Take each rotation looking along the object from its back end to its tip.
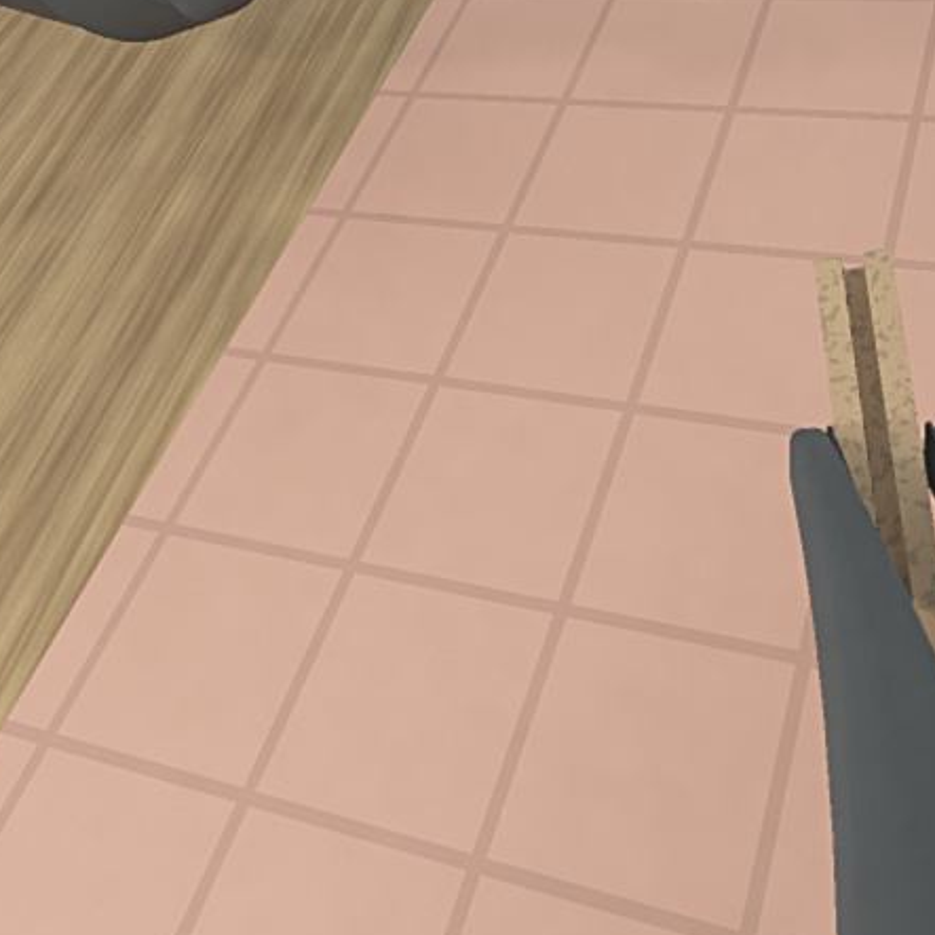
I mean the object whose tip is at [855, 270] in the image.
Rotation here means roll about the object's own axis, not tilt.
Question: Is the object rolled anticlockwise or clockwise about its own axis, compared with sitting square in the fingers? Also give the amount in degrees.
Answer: anticlockwise, 15°

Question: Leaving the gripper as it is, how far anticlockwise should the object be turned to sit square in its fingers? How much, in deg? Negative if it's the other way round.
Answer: -15
